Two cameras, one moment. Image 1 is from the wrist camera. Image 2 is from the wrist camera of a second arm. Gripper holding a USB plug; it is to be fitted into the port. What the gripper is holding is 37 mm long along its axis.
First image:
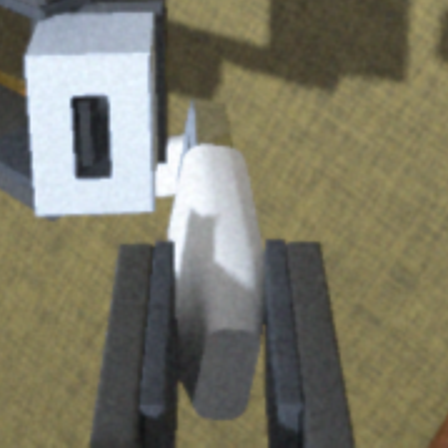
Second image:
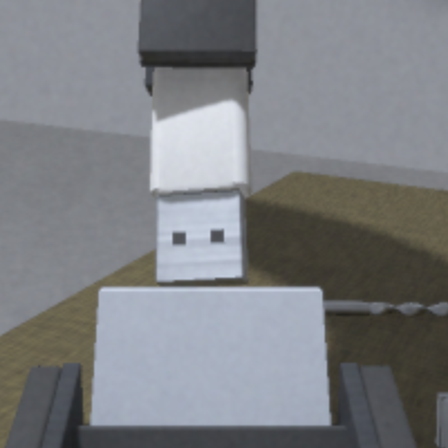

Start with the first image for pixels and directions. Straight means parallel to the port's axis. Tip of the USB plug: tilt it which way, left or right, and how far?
2° to the right

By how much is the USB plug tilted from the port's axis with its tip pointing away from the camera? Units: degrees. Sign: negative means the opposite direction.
1

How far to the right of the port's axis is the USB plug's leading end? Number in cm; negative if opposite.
1.43

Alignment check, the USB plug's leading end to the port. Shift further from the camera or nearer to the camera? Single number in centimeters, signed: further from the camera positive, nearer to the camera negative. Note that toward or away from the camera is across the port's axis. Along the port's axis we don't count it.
0.25

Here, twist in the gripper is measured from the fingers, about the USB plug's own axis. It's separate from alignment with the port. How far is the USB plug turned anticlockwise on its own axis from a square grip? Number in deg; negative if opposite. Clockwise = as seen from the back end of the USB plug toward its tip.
-11

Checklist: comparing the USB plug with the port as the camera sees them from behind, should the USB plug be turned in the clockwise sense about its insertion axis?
No

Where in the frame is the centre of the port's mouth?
(91, 137)

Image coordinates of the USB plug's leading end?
(200, 141)

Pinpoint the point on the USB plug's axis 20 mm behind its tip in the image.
(211, 244)

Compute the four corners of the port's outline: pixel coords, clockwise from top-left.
(69, 95), (109, 94), (112, 178), (74, 180)

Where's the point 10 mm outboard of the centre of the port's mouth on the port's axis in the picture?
(83, 183)

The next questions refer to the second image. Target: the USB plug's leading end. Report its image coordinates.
(202, 284)

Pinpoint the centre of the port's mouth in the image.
(210, 296)

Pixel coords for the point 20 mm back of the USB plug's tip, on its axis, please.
(201, 142)

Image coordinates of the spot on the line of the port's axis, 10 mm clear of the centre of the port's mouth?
(210, 209)

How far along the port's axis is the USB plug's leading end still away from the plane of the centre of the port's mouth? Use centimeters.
0.33 cm

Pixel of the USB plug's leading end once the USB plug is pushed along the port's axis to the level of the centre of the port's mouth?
(202, 310)

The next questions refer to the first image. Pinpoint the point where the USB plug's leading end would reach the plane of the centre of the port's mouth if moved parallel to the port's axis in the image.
(199, 126)

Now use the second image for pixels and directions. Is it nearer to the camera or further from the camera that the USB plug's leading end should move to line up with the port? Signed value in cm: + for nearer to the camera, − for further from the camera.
1.45

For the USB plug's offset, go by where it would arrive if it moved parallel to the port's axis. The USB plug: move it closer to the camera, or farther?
Closer
